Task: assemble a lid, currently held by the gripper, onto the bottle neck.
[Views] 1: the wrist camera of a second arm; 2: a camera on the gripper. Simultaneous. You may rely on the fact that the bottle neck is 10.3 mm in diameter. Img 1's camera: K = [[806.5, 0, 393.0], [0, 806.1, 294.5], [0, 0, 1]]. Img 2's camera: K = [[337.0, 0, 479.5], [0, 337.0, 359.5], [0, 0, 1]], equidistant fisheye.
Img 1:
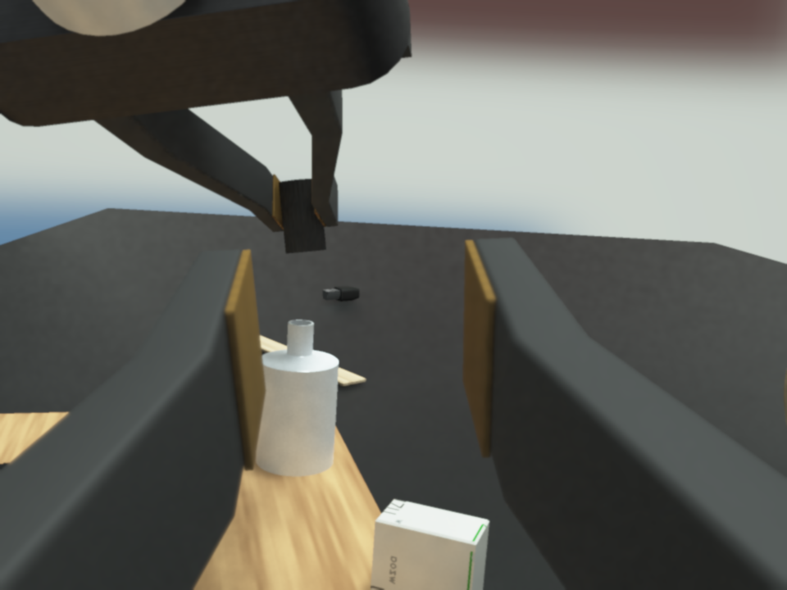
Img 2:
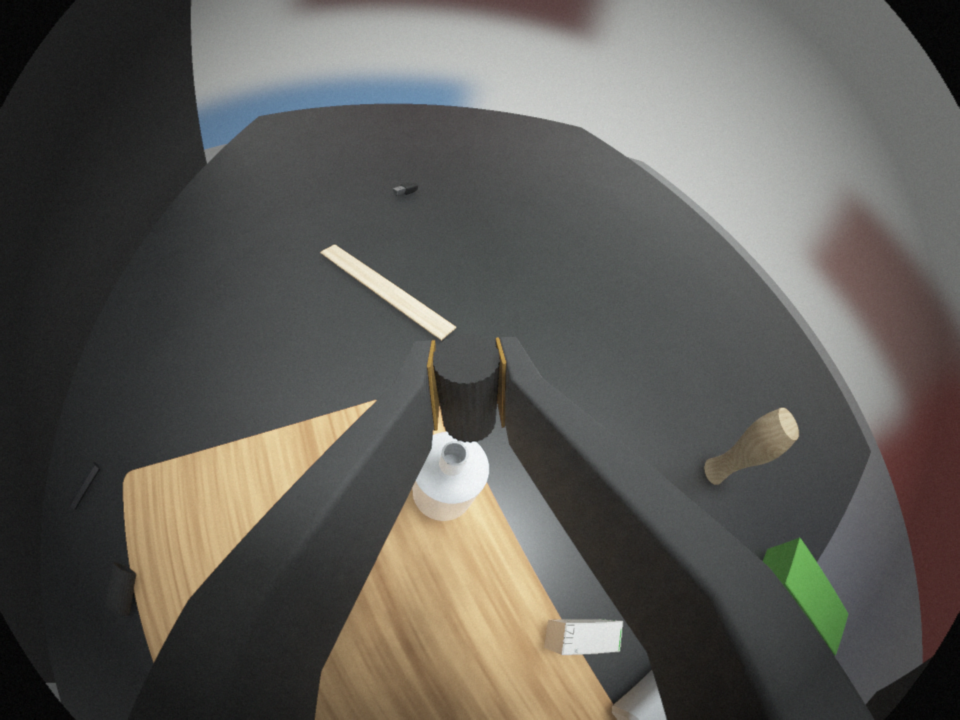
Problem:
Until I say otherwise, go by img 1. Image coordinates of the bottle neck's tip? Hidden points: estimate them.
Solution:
(301, 322)

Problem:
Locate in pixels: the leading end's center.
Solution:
(306, 251)

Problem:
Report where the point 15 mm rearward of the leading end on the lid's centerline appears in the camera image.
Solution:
(302, 213)

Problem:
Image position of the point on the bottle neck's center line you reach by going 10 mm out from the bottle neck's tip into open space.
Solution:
(302, 298)

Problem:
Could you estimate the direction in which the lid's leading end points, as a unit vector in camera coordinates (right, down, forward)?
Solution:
[0.09, 0.99, 0.08]

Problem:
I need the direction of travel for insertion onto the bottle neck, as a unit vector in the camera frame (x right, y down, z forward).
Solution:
[-0.07, 0.98, 0.19]

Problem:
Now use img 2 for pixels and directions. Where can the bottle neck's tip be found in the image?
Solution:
(455, 453)

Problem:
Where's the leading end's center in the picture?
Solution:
(469, 419)

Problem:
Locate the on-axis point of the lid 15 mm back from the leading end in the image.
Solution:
(467, 389)

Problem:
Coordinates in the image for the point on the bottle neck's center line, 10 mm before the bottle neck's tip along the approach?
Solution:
(458, 442)

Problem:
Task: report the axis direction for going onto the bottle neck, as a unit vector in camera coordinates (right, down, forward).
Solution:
[-0.18, 0.60, 0.78]

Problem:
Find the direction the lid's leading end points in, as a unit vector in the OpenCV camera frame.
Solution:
[0.00, 0.67, 0.74]

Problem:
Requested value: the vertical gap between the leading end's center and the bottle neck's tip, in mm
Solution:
28.8

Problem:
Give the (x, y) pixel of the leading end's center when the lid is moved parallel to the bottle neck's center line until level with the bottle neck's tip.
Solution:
(457, 453)

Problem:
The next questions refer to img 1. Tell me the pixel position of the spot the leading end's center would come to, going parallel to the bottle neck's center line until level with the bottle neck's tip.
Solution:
(302, 322)

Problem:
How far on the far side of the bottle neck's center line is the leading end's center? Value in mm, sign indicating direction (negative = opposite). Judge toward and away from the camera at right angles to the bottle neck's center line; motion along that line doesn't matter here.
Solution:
-0.5

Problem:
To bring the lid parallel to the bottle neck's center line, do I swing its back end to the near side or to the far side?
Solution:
Near side

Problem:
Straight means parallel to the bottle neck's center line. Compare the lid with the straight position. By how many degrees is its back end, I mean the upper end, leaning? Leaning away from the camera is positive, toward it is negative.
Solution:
+8°

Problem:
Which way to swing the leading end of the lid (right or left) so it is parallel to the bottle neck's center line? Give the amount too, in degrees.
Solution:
8 deg left

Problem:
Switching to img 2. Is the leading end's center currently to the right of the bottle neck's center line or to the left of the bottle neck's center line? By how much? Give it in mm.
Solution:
0.9 mm right

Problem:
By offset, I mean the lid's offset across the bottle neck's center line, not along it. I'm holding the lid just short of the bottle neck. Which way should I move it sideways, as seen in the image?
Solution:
Left.
